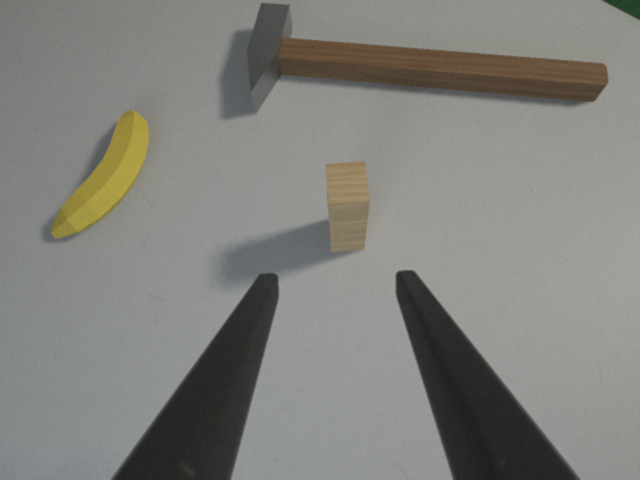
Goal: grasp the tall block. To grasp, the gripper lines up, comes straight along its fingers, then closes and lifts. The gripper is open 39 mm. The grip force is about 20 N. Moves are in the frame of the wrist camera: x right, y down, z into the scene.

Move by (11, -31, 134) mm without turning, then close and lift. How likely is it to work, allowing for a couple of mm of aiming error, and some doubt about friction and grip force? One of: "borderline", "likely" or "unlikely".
likely

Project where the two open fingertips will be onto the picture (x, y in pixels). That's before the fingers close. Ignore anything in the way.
(315, 214) and (377, 213)

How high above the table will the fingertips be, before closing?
37 mm

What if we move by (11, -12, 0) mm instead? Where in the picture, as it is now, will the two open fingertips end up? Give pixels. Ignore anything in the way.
(312, 250) and (429, 247)

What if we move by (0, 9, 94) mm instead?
(294, 285) and (366, 283)

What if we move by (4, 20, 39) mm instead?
(295, 324) and (388, 322)

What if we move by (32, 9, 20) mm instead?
(367, 303) and (471, 301)
